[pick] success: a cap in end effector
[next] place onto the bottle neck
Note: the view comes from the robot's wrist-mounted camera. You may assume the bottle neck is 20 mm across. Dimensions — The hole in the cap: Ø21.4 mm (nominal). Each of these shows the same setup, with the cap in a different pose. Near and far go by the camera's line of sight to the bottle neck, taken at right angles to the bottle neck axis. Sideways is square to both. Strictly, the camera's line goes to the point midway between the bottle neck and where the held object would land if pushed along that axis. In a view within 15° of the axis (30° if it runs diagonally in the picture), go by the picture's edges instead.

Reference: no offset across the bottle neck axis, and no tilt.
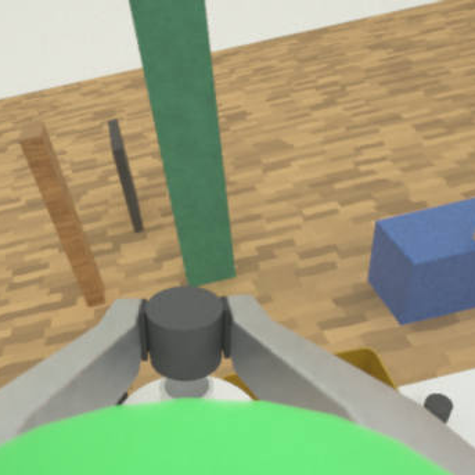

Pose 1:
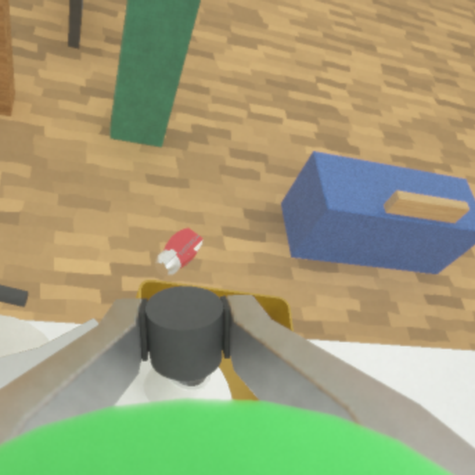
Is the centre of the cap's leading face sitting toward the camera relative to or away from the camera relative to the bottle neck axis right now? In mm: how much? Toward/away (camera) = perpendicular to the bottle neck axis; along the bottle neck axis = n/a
toward, 2.2 mm

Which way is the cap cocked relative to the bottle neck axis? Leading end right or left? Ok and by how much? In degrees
right, 29 degrees
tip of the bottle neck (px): (187, 365)
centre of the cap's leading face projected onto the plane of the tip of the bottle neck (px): (179, 365)
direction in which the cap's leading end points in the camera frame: [0.02, 0.80, 0.59]

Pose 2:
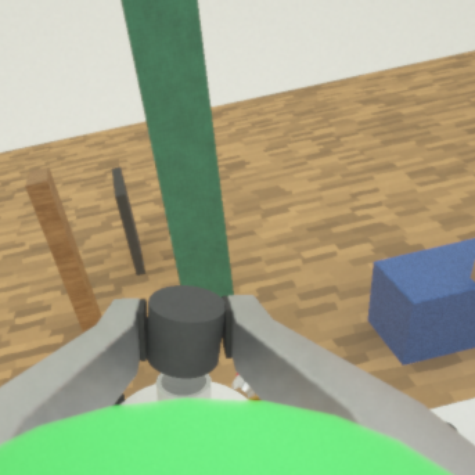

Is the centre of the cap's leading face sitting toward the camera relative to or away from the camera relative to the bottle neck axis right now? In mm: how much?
toward, 1.9 mm

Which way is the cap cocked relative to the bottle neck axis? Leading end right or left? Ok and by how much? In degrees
left, 6 degrees
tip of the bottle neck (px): (183, 380)
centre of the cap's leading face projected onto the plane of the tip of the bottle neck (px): (183, 383)
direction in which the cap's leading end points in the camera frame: [-0.08, 0.86, 0.51]

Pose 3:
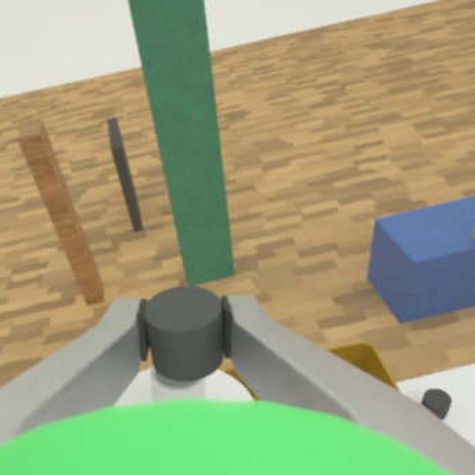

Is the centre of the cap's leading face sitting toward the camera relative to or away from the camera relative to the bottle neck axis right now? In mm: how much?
toward, 0.4 mm

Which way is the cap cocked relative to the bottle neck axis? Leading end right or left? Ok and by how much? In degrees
right, 3 degrees
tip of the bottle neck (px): (177, 371)
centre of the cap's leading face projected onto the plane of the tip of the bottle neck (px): (188, 371)
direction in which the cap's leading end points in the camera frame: [0.07, 0.79, 0.61]

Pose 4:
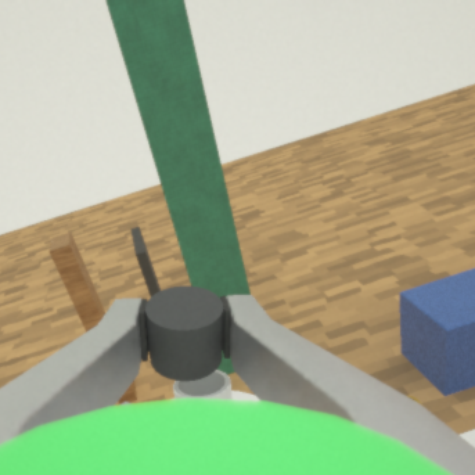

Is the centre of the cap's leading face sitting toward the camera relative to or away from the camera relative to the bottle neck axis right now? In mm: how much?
away, 4.6 mm

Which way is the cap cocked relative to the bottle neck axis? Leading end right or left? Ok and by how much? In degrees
left, 5 degrees
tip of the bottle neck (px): (201, 382)
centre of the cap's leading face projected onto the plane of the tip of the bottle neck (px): (188, 377)
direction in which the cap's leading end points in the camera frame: [0.02, 0.80, 0.59]
